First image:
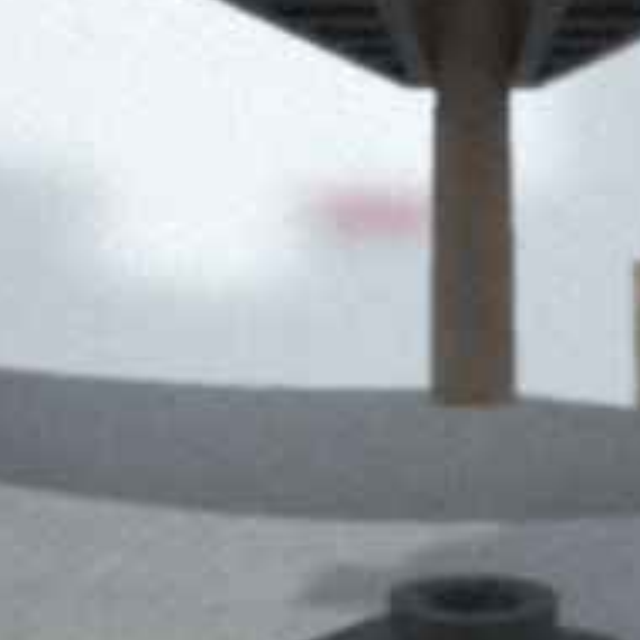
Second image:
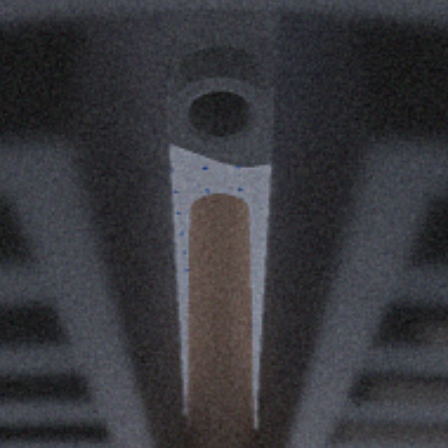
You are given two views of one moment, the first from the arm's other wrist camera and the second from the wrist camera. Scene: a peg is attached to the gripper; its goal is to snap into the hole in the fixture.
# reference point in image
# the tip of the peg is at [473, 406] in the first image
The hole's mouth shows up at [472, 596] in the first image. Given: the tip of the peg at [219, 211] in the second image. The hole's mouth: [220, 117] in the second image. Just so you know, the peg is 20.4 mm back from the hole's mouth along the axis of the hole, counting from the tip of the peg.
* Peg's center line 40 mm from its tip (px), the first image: [471, 49]
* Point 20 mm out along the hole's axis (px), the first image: [472, 411]
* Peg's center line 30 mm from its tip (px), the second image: [220, 393]
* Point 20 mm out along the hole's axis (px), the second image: [220, 204]
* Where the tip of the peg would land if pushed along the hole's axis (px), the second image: [219, 122]
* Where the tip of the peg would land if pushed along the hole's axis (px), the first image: [473, 593]

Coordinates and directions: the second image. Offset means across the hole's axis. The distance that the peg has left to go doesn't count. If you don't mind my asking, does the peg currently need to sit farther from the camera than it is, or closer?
closer

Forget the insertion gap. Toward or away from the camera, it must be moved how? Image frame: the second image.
Toward the camera

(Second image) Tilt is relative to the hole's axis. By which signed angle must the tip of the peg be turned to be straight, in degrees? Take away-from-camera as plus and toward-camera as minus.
+6°

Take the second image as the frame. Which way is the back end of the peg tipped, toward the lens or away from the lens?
Away from the lens
